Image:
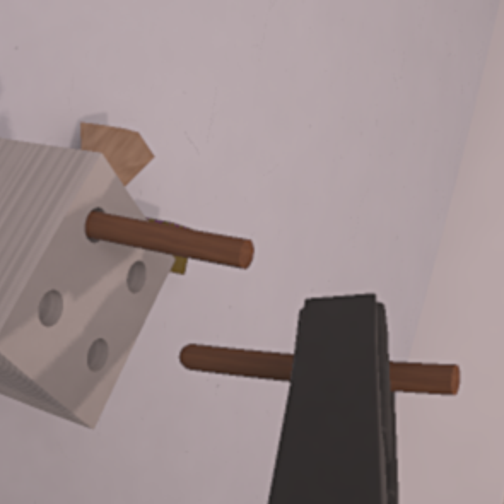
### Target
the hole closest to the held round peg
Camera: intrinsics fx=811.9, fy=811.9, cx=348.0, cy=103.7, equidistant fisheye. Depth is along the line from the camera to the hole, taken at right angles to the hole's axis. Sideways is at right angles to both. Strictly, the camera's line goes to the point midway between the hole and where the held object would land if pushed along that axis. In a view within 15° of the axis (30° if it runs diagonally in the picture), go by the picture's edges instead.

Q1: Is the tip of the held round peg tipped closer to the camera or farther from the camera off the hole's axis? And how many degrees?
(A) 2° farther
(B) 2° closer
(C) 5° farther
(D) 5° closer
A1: C
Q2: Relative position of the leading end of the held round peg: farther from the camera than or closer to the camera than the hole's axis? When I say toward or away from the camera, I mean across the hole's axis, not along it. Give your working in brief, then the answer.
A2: Tip at (181, 355), hole at (97, 355)
Gap along the axis ≈ 18.2 mm
Pushed straight in, it lands at (115, 337)
Its miss has a component of 12.5 px farther from the camera
Scale that way ≈ 2.55 px/mm
Offset = 12.5 / 2.55 = 4.9 mm
Answer: farther
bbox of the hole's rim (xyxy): [86, 338, 108, 372]
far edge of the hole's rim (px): (107, 358)
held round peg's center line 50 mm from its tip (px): (397, 376)
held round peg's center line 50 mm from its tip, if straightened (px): (399, 406)
